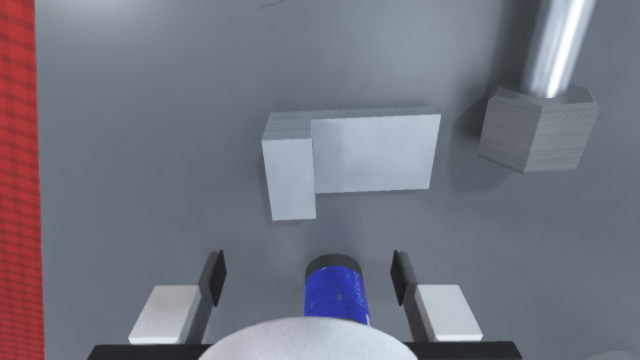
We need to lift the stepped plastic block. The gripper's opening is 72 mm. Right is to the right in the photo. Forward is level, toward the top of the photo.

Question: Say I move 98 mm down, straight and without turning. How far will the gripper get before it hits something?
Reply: About 94 mm

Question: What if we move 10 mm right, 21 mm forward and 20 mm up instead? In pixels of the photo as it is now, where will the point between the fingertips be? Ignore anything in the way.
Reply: [337, 258]
